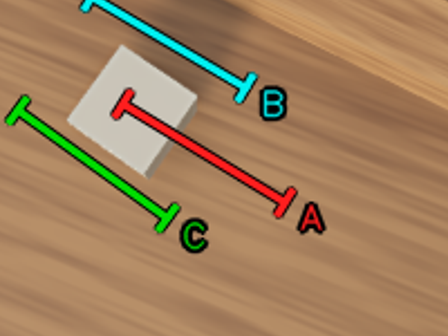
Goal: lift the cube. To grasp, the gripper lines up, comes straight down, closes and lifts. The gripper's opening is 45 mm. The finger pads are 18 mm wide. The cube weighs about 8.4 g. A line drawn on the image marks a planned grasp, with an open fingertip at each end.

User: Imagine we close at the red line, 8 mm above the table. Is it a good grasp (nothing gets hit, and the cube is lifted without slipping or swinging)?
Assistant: No
